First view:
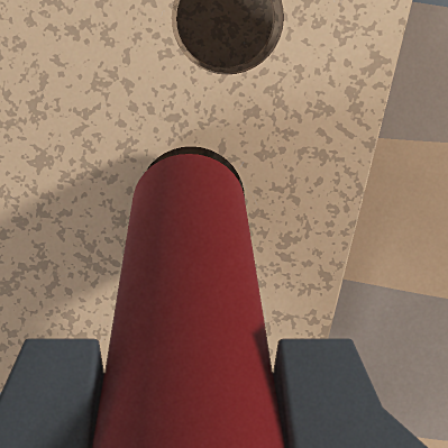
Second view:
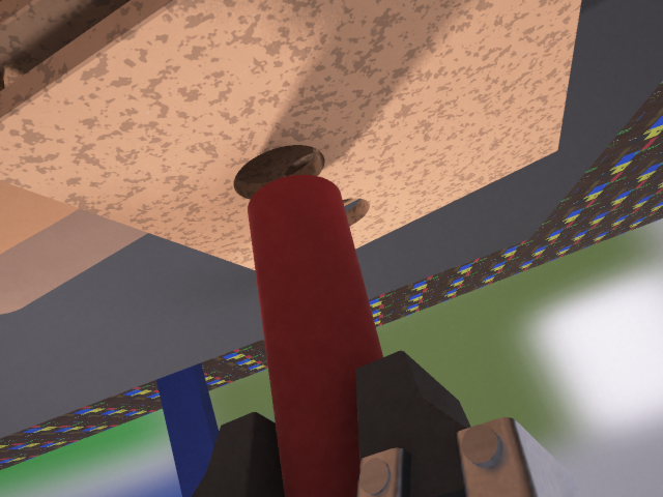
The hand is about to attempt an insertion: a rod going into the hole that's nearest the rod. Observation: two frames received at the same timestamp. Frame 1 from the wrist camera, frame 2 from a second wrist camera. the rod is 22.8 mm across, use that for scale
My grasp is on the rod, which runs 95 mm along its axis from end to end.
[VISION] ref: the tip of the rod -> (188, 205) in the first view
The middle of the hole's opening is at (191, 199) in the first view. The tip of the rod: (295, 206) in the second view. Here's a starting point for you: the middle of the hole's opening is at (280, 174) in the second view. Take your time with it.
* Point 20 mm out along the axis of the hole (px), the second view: (306, 245)
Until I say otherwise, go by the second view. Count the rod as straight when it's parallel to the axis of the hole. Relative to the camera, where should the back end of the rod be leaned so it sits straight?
Away from the camera
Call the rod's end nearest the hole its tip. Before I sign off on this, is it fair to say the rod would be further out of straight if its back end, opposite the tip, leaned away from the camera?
No
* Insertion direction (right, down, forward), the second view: [-0.34, -0.87, 0.34]
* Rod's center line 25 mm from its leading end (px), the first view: (188, 275)
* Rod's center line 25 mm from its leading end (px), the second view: (313, 298)
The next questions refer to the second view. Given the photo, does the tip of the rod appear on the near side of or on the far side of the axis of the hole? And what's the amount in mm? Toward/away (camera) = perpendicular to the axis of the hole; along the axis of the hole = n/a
Far side, 0.9 mm
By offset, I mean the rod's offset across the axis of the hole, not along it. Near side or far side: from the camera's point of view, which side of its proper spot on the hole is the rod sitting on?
Far side
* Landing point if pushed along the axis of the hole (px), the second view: (283, 175)
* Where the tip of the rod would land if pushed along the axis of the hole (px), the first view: (189, 193)
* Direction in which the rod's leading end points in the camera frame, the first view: [0.00, -0.40, 0.92]
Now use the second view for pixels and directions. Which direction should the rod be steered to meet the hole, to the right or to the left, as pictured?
It should be steered to the left.
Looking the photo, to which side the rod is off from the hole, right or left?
Right
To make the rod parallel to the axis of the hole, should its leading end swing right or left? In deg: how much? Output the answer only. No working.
Left, 7 degrees
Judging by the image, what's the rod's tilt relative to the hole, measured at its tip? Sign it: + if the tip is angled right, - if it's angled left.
7°
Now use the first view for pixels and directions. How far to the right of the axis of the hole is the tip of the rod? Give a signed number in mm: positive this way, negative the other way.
-0.3
